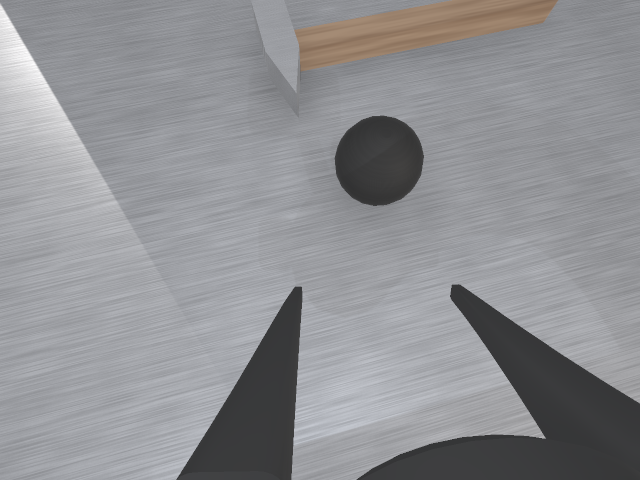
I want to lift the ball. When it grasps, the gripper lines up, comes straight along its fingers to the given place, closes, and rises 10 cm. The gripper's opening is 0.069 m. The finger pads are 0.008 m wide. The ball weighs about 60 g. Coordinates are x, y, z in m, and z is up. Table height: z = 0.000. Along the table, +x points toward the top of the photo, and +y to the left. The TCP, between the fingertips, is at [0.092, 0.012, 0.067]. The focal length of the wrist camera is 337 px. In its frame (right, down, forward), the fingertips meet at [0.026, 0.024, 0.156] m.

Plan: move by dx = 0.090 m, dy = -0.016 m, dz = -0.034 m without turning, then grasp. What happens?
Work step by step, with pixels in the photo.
Open fingertips: [332, 165] and [437, 164]
Their height above the table: 0.032 m
Way in: clear.
The fingers overlap it by 0.023 m from their tips.
Width at the pads: 0.055 m
Once gripped, the pads press on it about 15° from head-on.
Weight: about 60 g
Center of mass: [378, 162]
The pads can hold that.
Answer: It's held firmly, and lifts cleanly.
